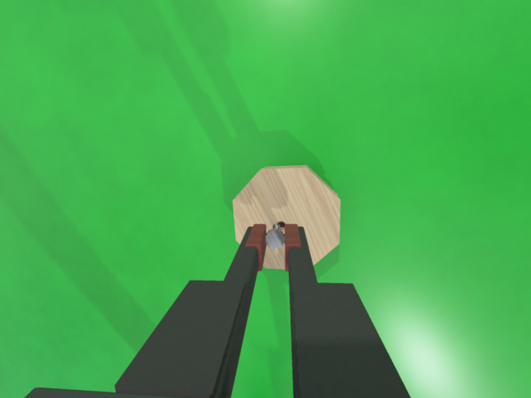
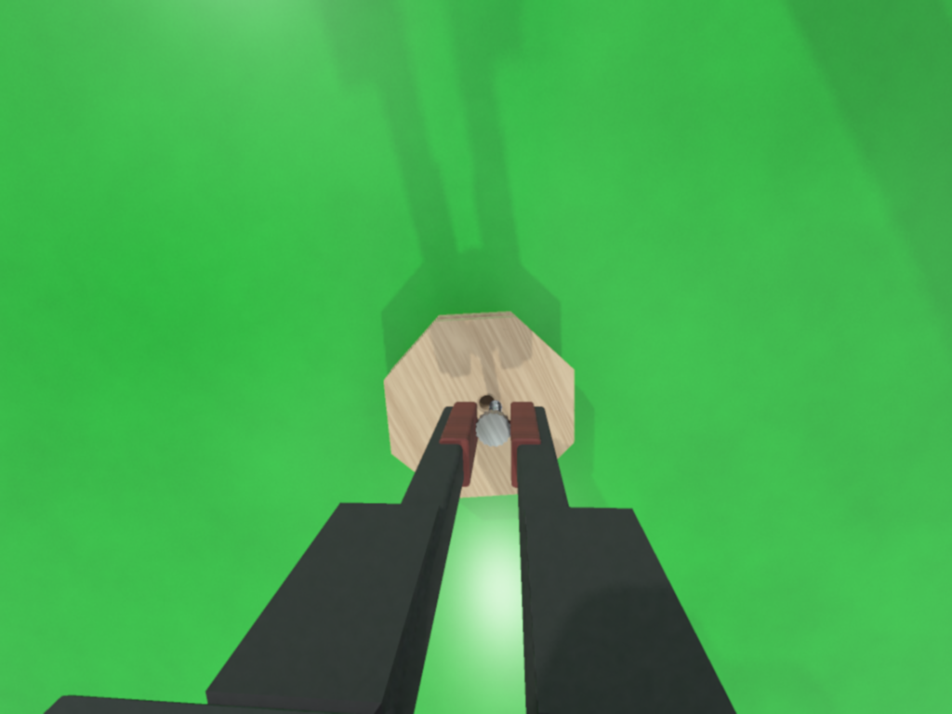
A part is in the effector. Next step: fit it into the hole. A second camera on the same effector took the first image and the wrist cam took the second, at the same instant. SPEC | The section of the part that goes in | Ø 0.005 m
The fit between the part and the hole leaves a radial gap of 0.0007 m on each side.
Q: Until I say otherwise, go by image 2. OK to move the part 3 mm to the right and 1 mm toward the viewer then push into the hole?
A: Not yet. That move goes the wrong way. Swing the part's tail end 6.1° to the right, pivoting on its leading end. Shift the part 3 mm to the left and 1 mm toward the viewer. Then slide it straight in.
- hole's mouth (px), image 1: (281,226)
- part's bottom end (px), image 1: (276,226)
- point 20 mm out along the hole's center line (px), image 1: (277,237)
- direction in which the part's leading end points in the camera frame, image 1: [0.08, -0.22, 0.97]
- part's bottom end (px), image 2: (495,406)
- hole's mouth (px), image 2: (487,403)
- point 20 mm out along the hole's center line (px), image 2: (490,422)
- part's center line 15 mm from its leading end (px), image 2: (494,420)
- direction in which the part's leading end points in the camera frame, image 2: [0.08, -0.22, 0.97]
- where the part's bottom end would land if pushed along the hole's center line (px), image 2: (495,404)
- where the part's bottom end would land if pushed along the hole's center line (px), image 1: (276,225)

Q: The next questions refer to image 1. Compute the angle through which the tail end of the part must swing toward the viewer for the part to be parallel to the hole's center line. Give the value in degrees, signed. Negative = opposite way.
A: -2.3

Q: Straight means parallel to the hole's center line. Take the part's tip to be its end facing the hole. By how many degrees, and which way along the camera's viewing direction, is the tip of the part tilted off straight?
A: 2.3° away from the camera
